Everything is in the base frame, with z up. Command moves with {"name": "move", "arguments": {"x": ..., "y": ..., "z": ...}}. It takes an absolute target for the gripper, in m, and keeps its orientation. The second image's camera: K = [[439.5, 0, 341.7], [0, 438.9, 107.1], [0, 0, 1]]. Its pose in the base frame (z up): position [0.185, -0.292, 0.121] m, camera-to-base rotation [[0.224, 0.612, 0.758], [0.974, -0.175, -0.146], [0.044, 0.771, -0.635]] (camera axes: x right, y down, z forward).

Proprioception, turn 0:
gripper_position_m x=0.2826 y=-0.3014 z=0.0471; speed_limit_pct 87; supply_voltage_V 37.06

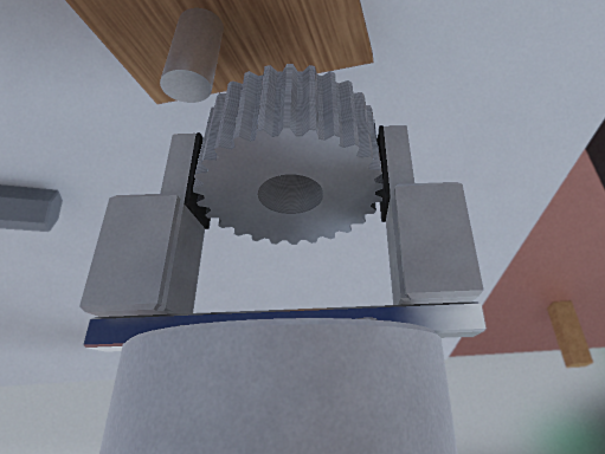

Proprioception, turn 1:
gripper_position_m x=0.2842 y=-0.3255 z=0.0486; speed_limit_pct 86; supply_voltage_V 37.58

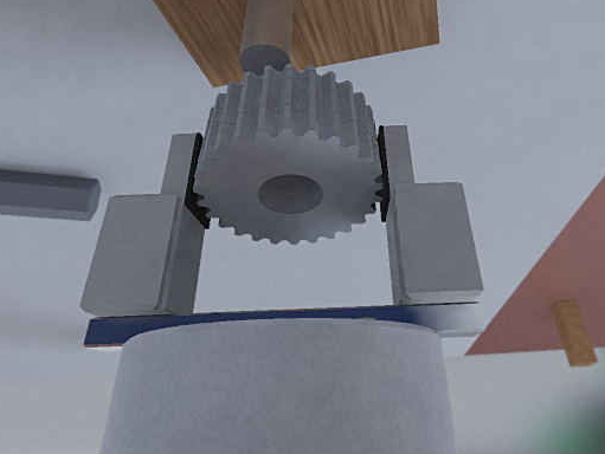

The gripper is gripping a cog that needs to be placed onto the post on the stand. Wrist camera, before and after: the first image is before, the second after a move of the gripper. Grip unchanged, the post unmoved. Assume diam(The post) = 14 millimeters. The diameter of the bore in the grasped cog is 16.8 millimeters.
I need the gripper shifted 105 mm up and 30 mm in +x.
{"name": "move", "arguments": {"x": 0.3142, "y": -0.3255, "z": 0.1536}}
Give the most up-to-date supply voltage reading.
37.58 V
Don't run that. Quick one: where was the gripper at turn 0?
x=0.2826 y=-0.3014 z=0.0471
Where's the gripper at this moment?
x=0.2842 y=-0.3255 z=0.0486
